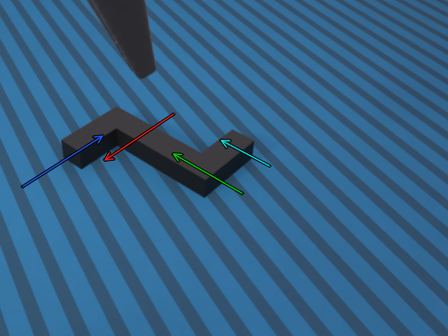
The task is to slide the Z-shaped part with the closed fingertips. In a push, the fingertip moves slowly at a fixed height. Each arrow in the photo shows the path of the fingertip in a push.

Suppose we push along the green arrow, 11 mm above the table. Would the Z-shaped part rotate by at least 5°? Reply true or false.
false
